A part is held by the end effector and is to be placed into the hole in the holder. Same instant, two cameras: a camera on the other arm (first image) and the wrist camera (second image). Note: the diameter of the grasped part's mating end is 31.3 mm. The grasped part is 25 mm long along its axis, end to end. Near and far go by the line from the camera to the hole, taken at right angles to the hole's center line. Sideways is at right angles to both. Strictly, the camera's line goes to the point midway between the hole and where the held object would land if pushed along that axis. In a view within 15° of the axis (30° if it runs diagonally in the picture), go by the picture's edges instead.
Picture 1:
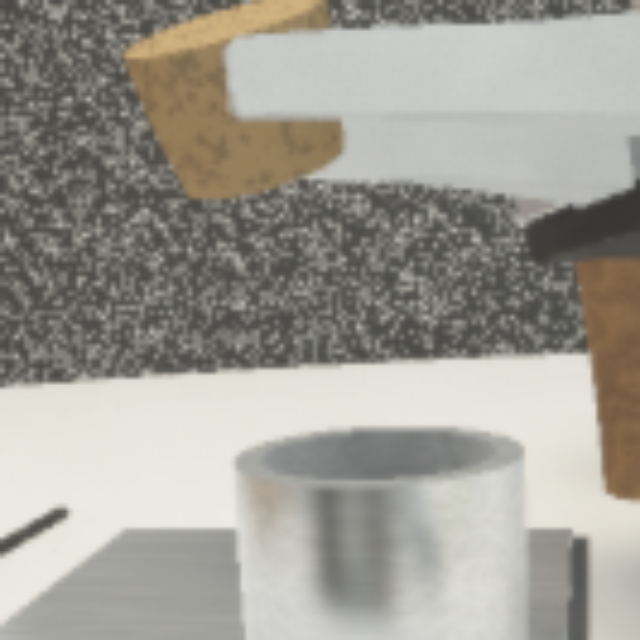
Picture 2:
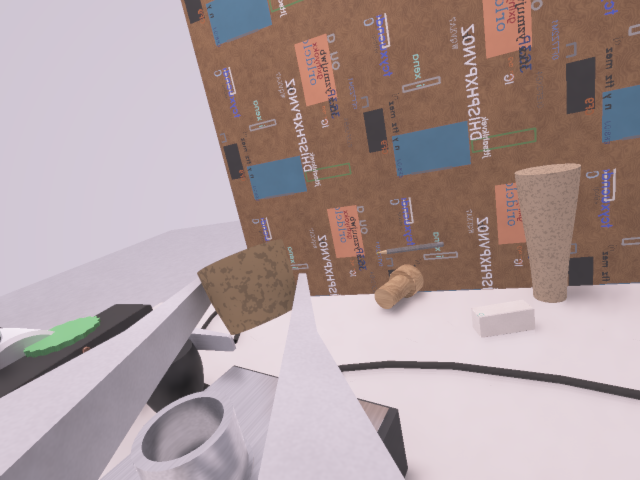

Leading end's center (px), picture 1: (264, 167)
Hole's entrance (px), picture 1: (378, 453)
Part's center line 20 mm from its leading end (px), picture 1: (231, 52)
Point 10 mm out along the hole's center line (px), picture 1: (375, 379)
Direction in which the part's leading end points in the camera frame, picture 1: [0.23, 0.81, 0.54]
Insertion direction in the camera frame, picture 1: [0.04, 0.97, 0.26]
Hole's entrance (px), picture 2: (184, 425)
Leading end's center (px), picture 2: (266, 318)
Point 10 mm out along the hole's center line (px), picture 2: (176, 405)
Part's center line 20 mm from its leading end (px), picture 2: (245, 268)
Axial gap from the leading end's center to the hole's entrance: 40.0 mm
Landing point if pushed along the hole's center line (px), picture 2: (290, 407)
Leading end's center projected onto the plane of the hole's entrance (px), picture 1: (277, 408)
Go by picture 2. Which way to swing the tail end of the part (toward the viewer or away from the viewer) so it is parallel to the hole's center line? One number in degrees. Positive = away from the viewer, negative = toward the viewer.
-21
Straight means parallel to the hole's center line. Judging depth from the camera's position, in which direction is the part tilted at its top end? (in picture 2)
Away from the camera's position
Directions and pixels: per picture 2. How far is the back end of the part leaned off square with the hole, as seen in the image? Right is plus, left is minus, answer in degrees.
-3°
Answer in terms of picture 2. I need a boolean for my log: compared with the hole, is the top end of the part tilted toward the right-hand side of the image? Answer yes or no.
no
